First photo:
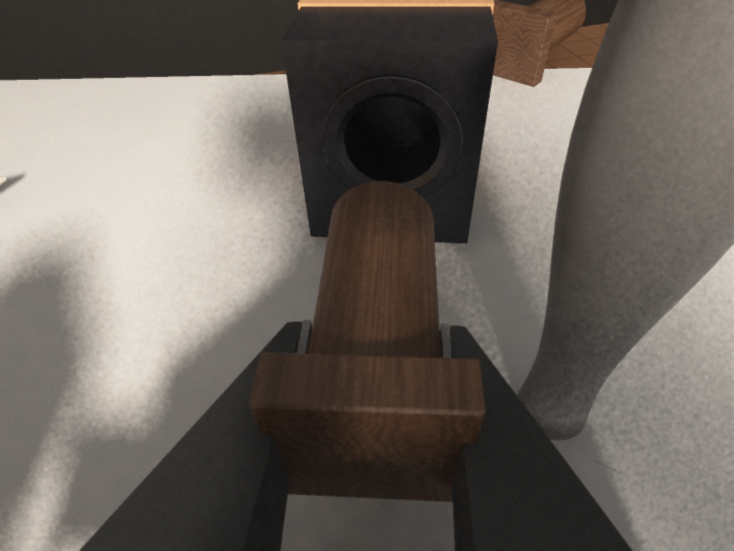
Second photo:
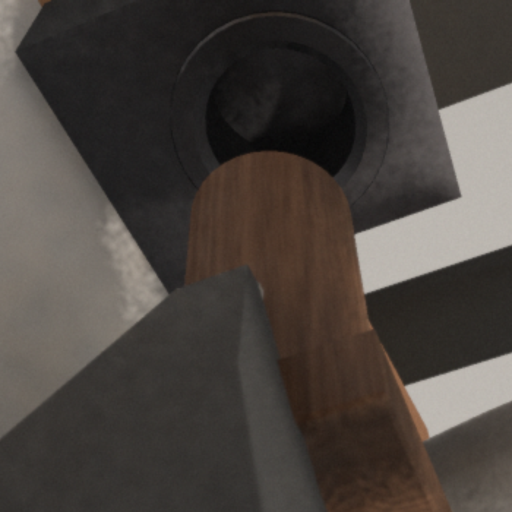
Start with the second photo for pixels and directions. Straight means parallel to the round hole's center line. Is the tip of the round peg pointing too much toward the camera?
Yes
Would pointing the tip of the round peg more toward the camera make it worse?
Yes
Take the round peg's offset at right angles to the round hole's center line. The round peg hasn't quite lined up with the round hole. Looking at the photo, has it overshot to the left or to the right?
It has overshot to the left.
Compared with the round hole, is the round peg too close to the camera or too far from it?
Too far
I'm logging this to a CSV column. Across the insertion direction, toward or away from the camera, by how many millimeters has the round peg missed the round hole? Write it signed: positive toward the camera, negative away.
-0.7
